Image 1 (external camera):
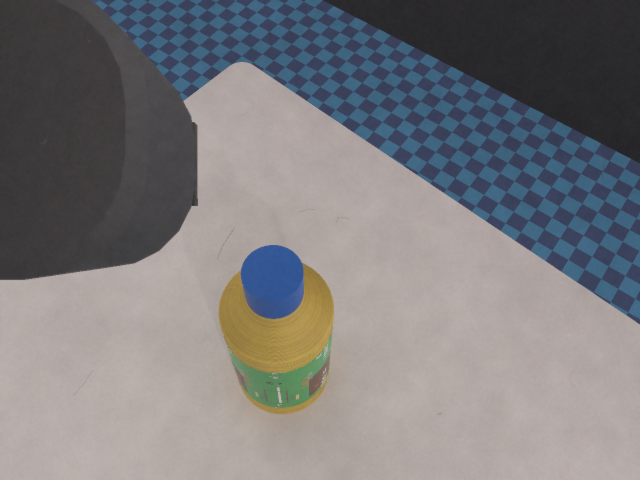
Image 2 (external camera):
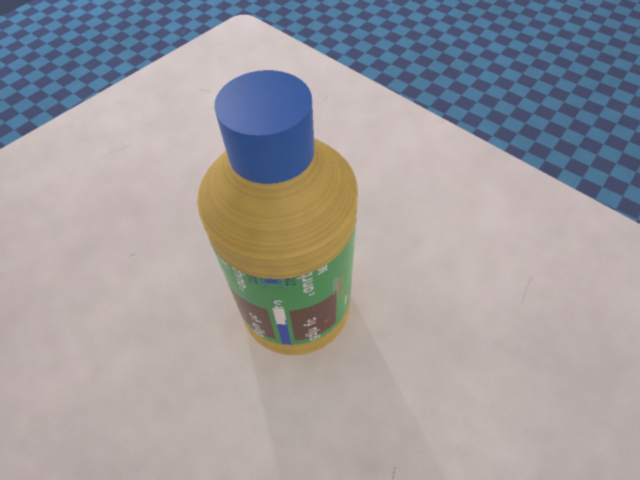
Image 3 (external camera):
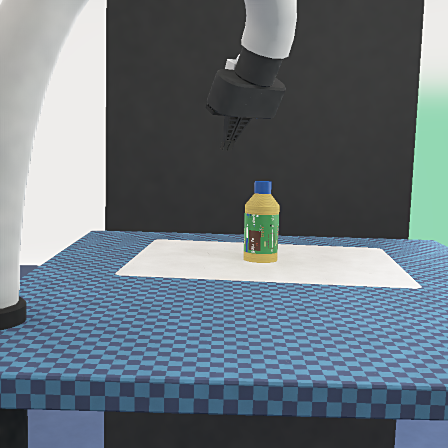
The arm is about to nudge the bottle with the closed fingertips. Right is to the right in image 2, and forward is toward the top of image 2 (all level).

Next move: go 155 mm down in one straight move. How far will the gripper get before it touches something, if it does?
About 142 mm
